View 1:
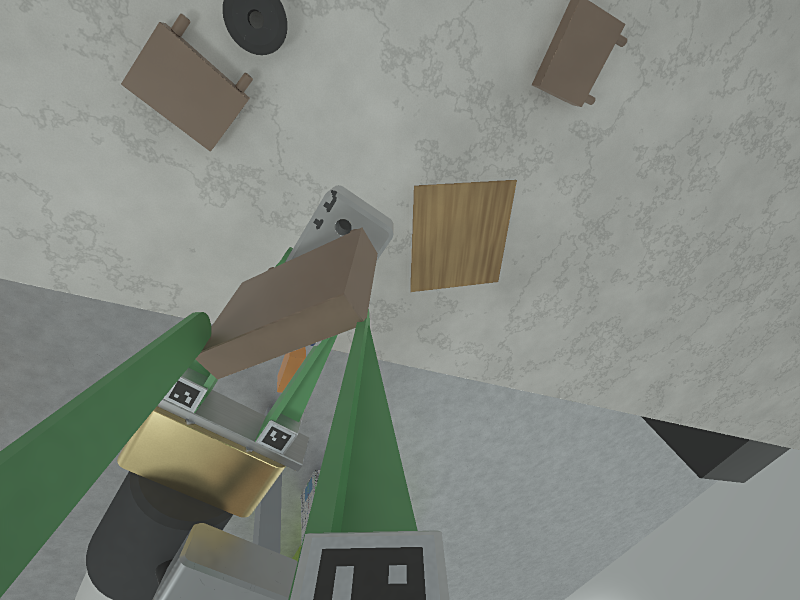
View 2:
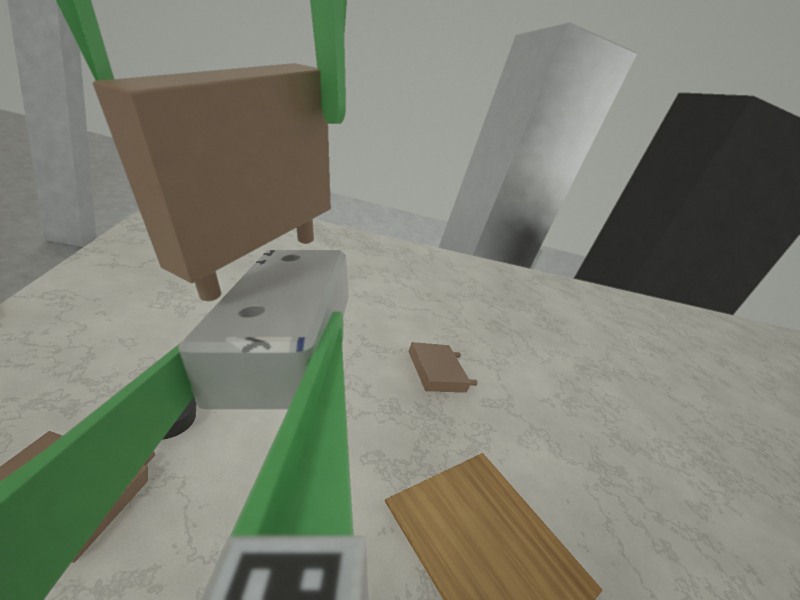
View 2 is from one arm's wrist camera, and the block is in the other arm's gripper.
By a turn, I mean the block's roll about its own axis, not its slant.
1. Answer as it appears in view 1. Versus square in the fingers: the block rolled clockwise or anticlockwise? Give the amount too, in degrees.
25° anticlockwise
